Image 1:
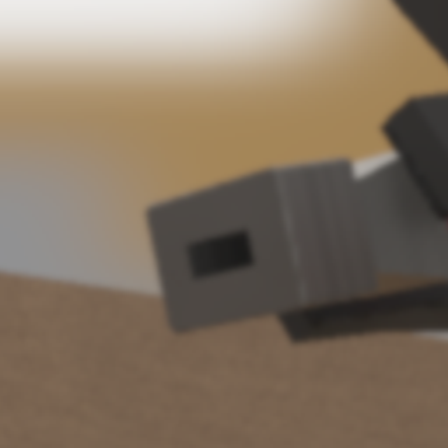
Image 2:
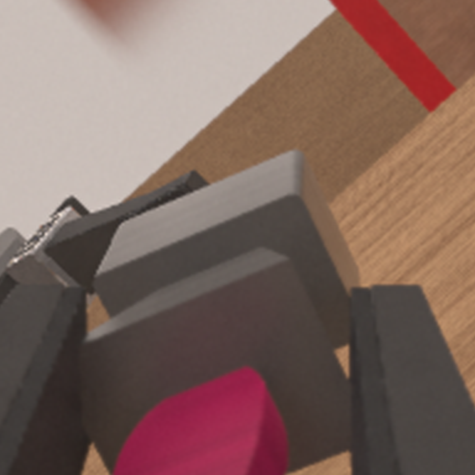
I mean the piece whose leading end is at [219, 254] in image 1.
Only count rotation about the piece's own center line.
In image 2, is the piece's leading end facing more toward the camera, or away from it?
away

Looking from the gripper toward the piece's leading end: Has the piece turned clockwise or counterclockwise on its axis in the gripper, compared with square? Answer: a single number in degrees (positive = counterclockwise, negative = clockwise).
24
